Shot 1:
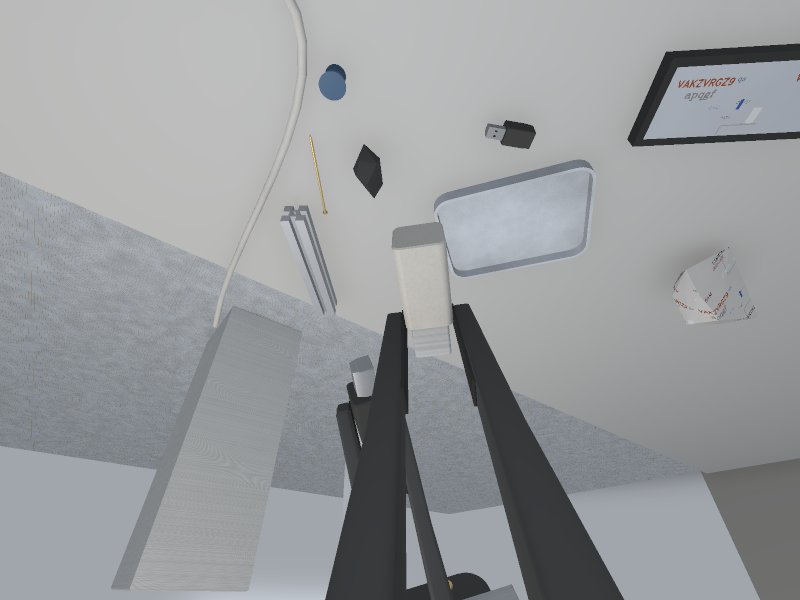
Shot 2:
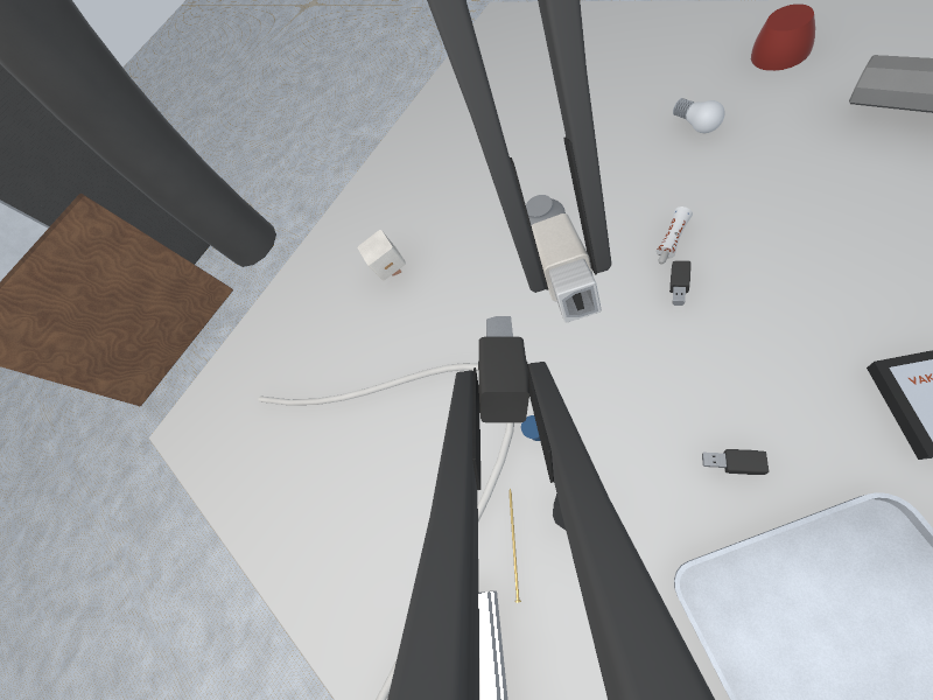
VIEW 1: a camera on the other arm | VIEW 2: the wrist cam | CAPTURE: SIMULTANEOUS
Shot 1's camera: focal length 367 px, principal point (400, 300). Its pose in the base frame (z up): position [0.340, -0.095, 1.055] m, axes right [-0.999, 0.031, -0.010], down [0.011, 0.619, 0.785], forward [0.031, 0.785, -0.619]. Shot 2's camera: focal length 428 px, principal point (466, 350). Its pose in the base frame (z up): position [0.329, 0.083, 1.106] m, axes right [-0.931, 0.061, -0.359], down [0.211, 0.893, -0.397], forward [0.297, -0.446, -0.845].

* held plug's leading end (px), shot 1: (360, 364)
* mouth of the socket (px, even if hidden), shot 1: (432, 344)
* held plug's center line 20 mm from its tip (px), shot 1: (368, 404)
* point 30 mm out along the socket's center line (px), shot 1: (440, 403)
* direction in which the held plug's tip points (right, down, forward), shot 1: [-0.09, -0.85, -0.51]
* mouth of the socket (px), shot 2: (579, 303)
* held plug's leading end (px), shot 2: (498, 325)
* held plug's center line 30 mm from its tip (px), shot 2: (503, 400)
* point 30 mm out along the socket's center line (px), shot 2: (609, 376)
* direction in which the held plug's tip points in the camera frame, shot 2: [0.01, -0.68, 0.73]
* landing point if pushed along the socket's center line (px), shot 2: (497, 321)
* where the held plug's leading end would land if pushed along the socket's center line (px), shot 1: (359, 359)
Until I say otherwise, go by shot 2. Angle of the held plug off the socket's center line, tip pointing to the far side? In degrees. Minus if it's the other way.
2.2
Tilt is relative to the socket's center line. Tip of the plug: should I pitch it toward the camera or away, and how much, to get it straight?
Toward, 2.2°
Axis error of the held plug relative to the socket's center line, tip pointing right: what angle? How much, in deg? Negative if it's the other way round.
3.4
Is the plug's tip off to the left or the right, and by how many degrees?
The right, 3.4°
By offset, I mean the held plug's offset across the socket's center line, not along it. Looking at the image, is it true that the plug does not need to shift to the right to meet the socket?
No
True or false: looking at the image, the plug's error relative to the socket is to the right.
False
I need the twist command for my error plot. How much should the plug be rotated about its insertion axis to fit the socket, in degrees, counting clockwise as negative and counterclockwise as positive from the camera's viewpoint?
20.1°
